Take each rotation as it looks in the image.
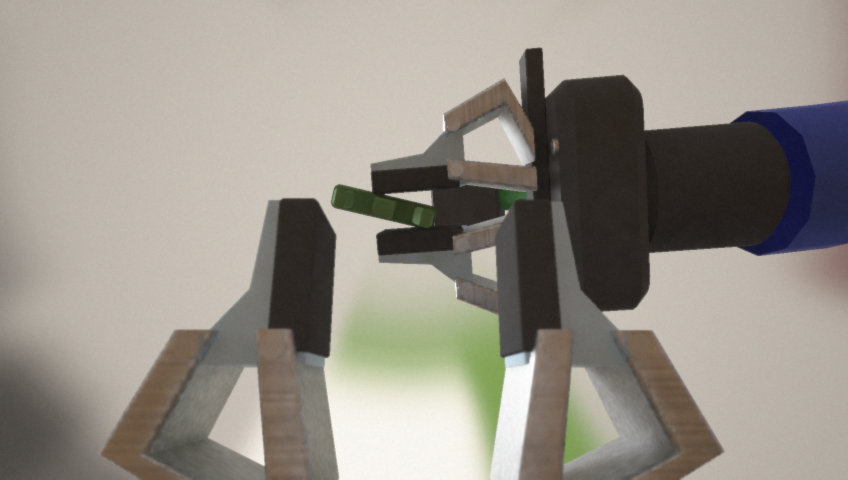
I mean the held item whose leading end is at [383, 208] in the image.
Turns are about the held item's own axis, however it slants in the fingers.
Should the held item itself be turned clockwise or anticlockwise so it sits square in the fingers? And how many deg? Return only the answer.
17.7 degrees anticlockwise
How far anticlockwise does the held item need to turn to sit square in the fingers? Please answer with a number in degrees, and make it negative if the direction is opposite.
+17.7
